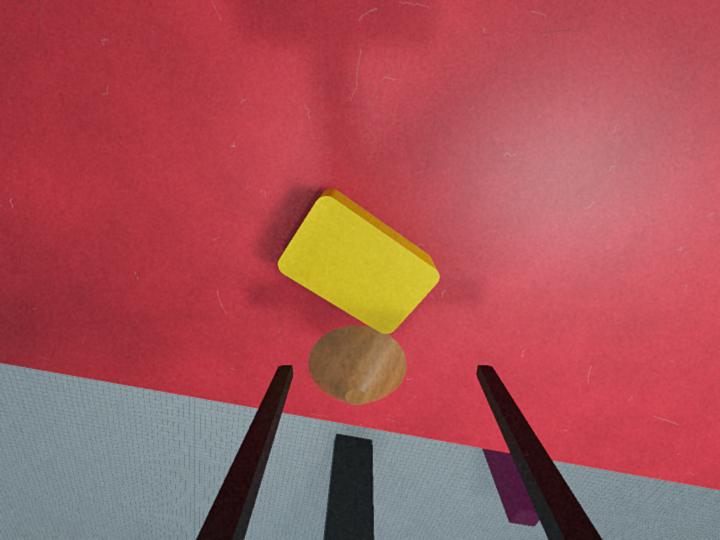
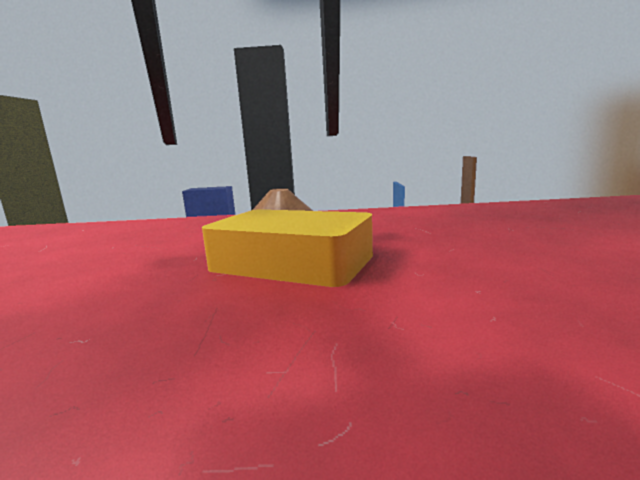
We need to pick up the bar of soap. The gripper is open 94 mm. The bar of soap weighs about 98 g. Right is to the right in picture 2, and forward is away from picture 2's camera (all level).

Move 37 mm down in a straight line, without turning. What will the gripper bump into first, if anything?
Nothing
